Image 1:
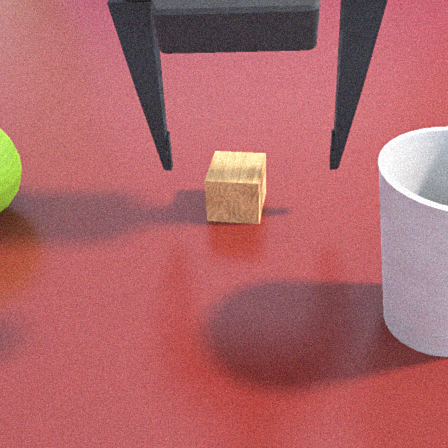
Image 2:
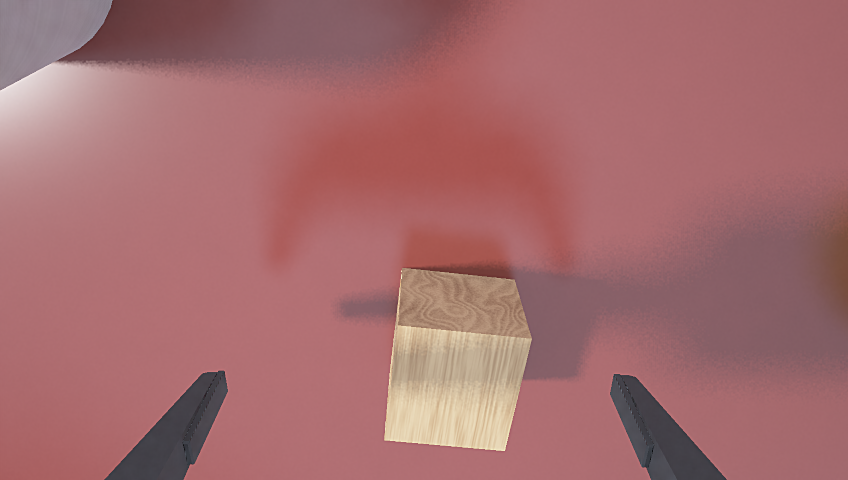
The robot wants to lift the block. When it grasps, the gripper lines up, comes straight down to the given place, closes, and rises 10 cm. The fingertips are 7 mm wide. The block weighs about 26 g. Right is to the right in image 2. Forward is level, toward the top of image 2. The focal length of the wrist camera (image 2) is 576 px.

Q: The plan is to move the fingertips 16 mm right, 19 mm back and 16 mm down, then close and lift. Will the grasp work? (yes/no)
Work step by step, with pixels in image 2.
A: Open fingertips: [303, 396] and [638, 398]
Their height above the table: 18 mm
Way in: clear.
The fingers overlap it by 14 mm from their tips.
Width at the pads: 34 mm
Once gripped, the pads press on it head-on.
Weight: about 26 g
Center of mass: [451, 356], 14 mm horizontally from the middle of where it's gripped
The pads can hold that.
Answer: yes

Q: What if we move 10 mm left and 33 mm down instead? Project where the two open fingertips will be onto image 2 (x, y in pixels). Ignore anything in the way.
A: [227, 312] and [548, 315]
